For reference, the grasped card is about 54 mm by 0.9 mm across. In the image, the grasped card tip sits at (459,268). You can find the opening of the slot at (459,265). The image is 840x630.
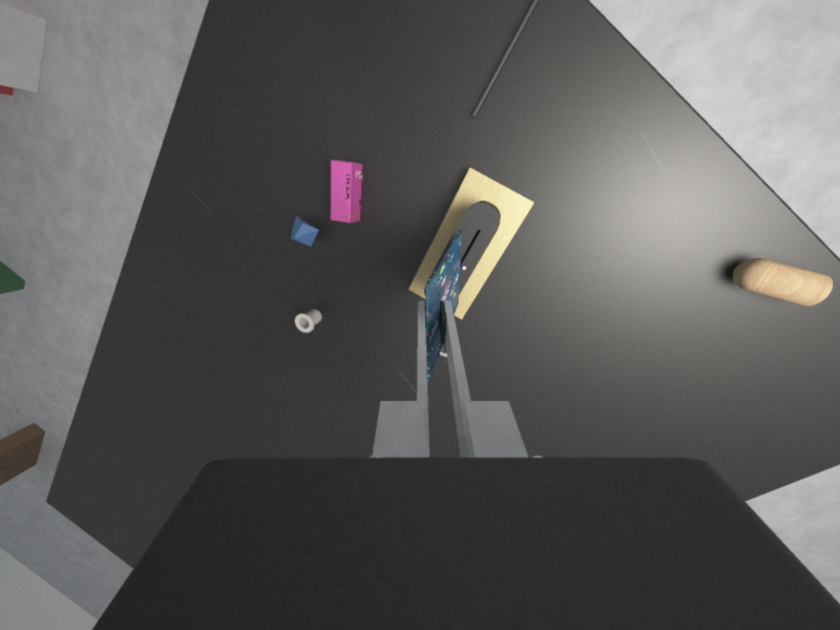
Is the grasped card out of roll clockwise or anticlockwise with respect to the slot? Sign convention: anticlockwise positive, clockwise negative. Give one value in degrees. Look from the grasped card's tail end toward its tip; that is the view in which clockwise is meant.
25.8

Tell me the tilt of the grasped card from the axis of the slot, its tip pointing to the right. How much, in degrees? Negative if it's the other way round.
2.4

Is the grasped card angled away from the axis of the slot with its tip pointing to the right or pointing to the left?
right

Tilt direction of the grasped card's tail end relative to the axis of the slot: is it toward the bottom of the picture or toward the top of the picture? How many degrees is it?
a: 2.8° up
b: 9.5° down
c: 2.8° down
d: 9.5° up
b

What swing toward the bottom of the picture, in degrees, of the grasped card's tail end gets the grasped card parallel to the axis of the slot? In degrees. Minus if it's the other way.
-9.5

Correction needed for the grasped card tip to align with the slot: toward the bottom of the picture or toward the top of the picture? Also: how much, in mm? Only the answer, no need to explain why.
up, 1 mm
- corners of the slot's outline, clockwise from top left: (478,229), (480,230), (442,297), (440,296)
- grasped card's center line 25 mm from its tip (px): (452,283)
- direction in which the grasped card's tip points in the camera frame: [0.27, -0.50, 0.82]
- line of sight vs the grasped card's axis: 24.5°

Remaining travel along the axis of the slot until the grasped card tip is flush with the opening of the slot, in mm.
Unclear when looking along the axis: probably 0 to 15 mm. A side view would settle it.
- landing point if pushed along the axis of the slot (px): (460,266)
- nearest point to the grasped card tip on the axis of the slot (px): (458,267)
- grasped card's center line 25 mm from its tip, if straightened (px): (454,277)
